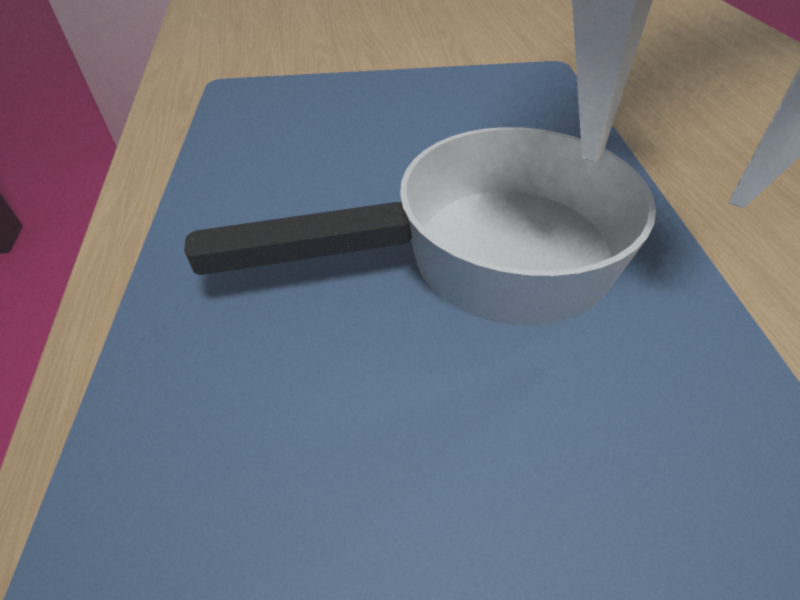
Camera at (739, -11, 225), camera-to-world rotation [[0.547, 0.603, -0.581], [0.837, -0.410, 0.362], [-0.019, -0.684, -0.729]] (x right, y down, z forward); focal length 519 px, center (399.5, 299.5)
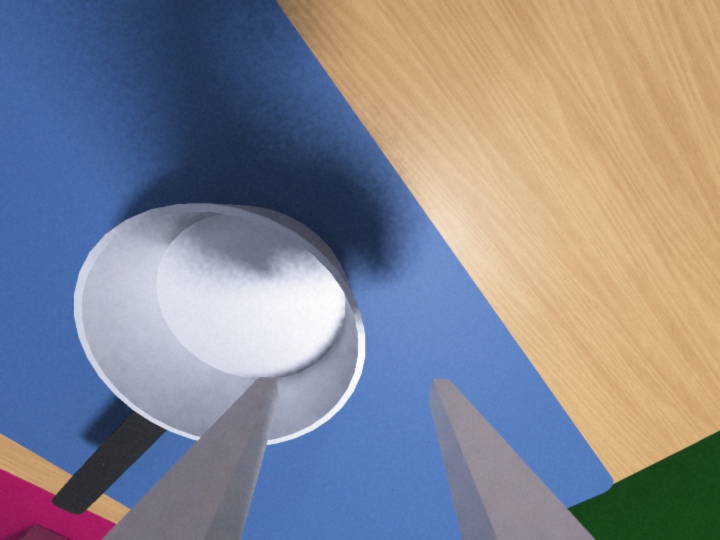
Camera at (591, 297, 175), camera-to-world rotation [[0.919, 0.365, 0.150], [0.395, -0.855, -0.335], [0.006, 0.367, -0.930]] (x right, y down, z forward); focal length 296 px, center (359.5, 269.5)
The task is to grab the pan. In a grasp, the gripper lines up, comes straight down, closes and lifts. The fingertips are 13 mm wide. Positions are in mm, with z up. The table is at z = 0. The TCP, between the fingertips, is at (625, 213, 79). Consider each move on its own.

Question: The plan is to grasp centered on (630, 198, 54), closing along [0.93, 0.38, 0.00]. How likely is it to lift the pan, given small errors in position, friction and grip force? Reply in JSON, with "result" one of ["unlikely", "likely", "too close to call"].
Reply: {"result": "unlikely"}

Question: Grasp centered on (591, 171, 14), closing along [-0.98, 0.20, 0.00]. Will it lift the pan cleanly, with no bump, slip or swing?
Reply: No

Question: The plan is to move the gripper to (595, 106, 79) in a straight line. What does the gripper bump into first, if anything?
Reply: Nothing
